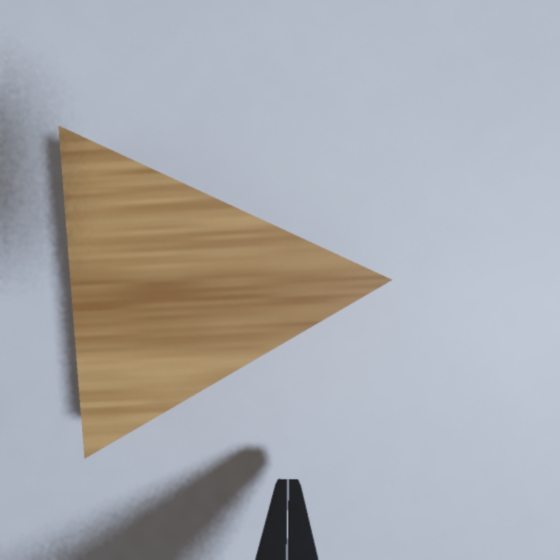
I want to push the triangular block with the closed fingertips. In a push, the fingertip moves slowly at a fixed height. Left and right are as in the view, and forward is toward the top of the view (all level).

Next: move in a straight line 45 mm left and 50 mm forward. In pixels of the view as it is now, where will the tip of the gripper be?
[93, 270]

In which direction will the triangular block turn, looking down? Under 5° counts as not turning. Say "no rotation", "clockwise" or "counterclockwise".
clockwise

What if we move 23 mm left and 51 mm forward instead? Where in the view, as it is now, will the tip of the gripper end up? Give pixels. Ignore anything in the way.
[187, 267]
